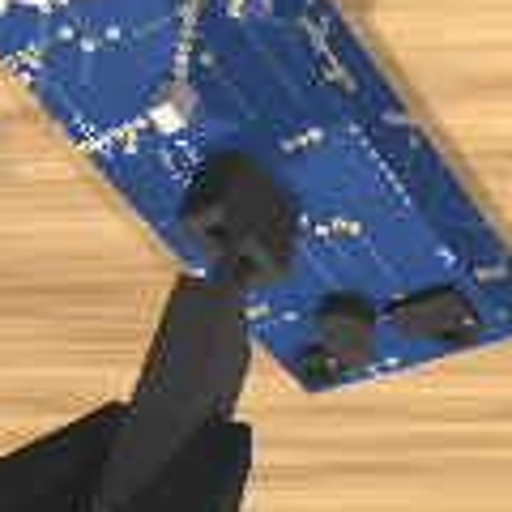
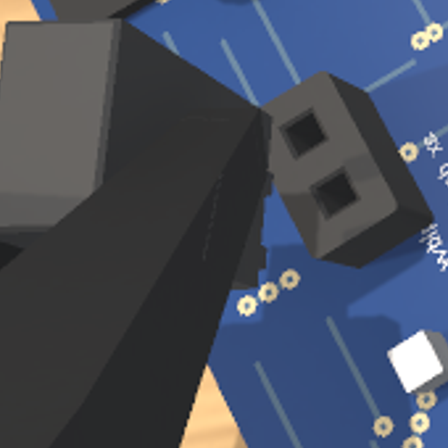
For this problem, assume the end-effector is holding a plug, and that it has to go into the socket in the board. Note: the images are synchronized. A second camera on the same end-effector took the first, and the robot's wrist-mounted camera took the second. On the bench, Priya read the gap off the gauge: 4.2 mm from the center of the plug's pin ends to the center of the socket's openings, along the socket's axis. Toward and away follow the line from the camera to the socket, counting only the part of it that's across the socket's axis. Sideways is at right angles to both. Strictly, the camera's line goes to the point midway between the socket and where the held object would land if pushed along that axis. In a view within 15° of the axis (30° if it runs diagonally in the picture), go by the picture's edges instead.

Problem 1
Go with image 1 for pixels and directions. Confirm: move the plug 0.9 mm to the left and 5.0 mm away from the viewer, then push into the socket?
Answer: Not yet. Tilt the plug's rear end 3 degrees to the right and 4 degrees toward the viewer, pivoting on its leading end. Roll it 30 degrees anticlockwise, as seen from its rear end. Then make that move, and slide it straight in.
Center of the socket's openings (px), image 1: x=230, y=250
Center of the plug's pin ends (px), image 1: x=239, y=251
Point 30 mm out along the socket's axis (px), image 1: x=162, y=487
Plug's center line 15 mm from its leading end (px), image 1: x=196, y=370
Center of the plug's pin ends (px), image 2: x=258, y=221
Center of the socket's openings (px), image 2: x=319, y=163
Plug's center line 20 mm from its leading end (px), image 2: x=150, y=171
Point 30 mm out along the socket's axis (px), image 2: x=131, y=93
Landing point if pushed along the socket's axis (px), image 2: x=281, y=227
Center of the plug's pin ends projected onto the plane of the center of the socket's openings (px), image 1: x=248, y=222
